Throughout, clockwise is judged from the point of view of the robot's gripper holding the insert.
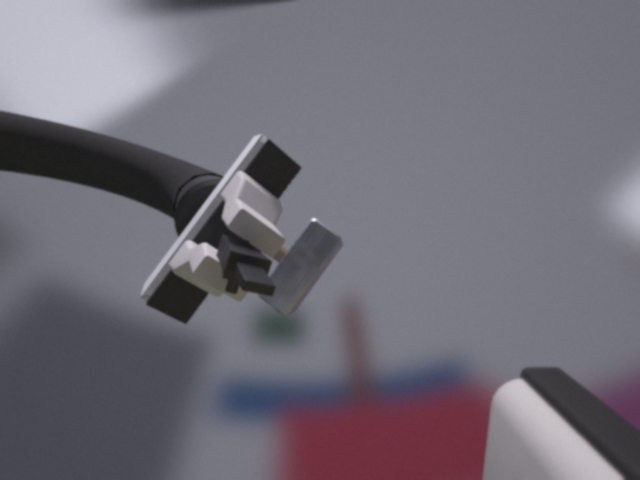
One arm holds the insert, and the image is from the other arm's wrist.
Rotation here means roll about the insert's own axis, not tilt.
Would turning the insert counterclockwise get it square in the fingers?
yes

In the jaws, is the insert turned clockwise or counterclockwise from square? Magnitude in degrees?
clockwise, 19 degrees
